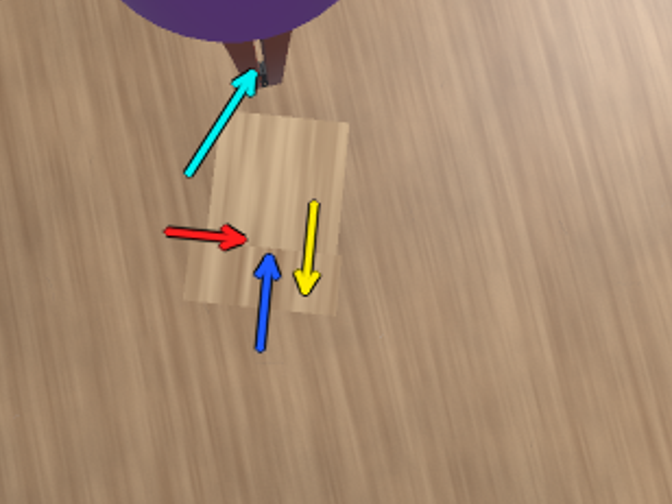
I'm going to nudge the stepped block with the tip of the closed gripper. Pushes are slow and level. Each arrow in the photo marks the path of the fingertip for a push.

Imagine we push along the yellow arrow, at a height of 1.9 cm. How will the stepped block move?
It slides, and turns clockwise by about 25° (seen from above).
